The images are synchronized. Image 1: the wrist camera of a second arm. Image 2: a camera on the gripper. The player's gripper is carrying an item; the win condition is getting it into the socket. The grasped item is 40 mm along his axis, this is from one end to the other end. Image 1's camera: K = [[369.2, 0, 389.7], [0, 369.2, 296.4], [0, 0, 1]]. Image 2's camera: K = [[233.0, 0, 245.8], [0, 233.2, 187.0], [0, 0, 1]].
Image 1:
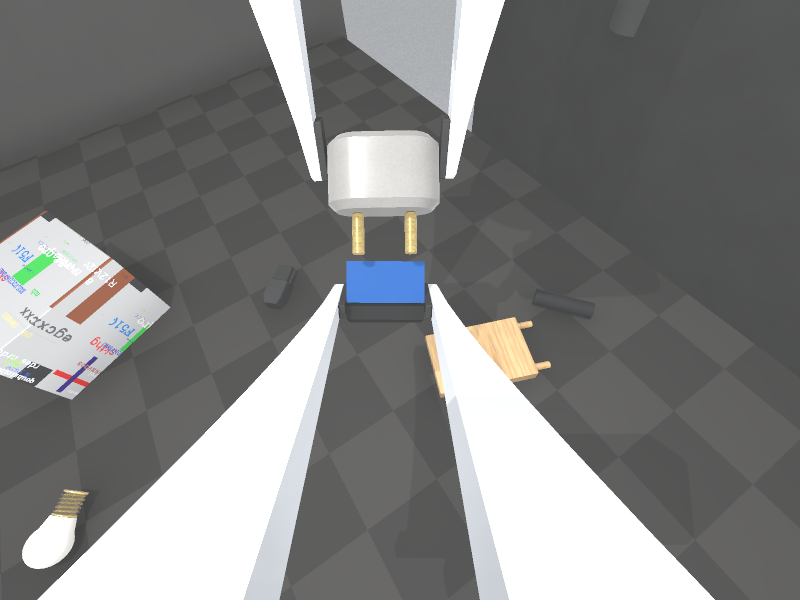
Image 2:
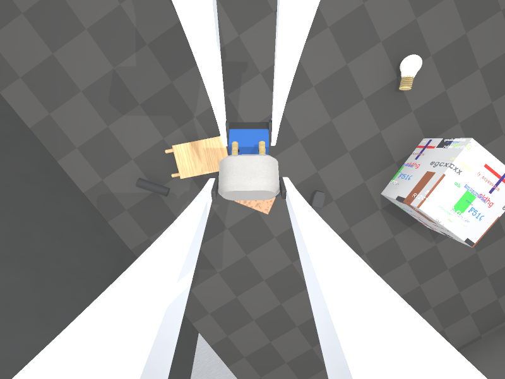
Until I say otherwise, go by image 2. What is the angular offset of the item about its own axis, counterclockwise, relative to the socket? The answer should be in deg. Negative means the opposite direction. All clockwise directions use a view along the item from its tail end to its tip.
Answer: 0
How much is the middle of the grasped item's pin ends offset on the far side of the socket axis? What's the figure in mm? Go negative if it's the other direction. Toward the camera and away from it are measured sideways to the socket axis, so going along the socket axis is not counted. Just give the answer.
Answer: -14.3
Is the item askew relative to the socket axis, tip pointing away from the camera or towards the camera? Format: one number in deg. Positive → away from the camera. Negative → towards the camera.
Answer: -1
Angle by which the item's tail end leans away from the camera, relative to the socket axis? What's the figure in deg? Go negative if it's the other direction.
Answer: +1
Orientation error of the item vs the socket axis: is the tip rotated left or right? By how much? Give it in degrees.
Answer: Left, 1°
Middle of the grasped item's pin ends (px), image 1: x=384, y=254
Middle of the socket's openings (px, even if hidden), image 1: x=385, y=261
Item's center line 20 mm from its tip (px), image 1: x=383, y=198
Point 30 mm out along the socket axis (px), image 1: x=385, y=185
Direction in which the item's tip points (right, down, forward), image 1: [0.02, 1.00, 0.05]
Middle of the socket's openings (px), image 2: x=248, y=150
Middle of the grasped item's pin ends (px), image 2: x=248, y=142
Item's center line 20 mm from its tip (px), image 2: x=248, y=167
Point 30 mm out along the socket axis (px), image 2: x=248, y=186
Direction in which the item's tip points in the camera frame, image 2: [0.00, -0.92, 0.39]
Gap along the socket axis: 2.2 mm
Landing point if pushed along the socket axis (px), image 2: x=248, y=139
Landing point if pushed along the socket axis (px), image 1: x=384, y=260
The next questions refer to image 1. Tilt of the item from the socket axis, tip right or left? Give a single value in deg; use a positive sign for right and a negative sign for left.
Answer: +1
